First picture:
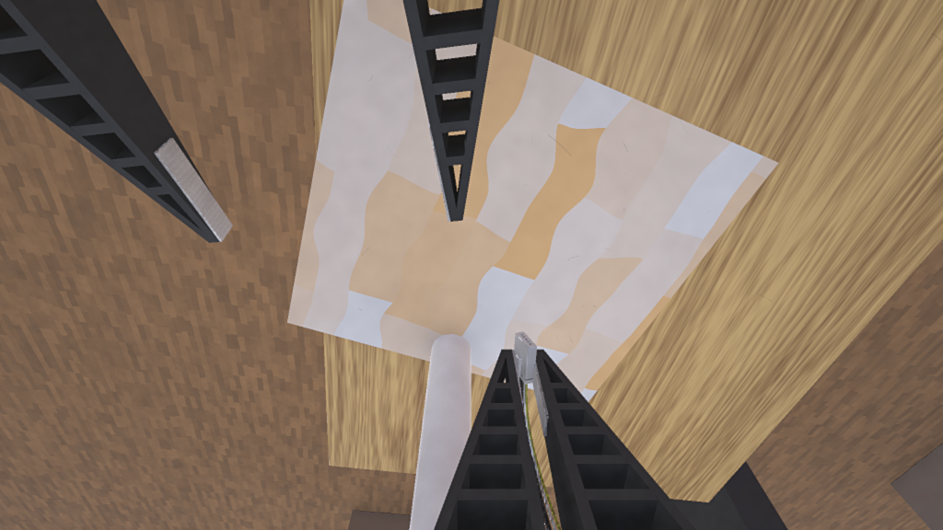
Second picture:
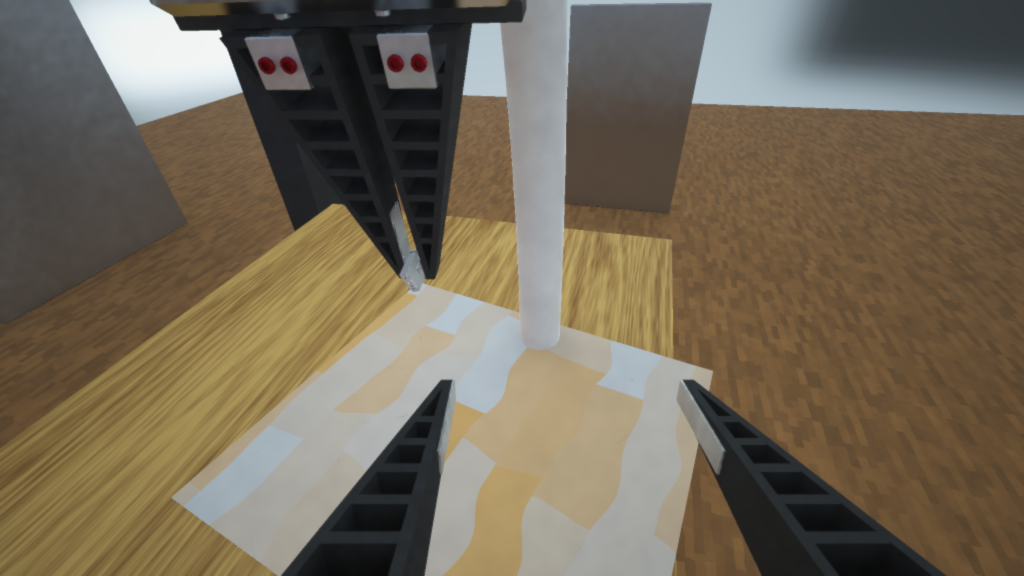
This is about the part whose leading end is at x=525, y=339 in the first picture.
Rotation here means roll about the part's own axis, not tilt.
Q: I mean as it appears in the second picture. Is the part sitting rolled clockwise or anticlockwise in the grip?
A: Anticlockwise
